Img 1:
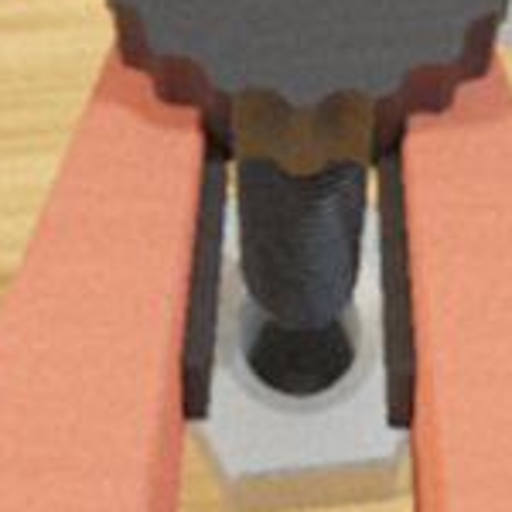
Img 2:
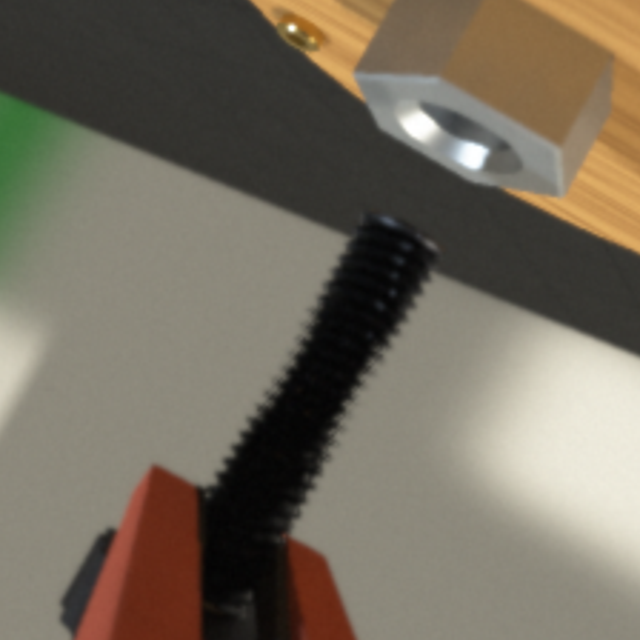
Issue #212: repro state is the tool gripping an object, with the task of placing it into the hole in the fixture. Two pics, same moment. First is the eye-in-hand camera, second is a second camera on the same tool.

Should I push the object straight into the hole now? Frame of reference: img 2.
Yes. It's lined up and straight, so guide it straight in.
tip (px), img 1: (300, 265)
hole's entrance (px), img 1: (299, 318)
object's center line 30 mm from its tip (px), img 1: (303, 78)
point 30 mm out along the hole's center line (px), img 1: (302, 157)
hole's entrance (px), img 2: (456, 138)
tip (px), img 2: (404, 231)
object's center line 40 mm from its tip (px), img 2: (212, 574)
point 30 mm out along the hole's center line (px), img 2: (316, 389)
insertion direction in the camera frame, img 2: [0.50, -0.86, 0.07]
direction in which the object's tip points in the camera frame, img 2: [0.50, -0.86, 0.07]
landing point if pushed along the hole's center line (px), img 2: (456, 138)
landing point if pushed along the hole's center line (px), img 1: (299, 318)
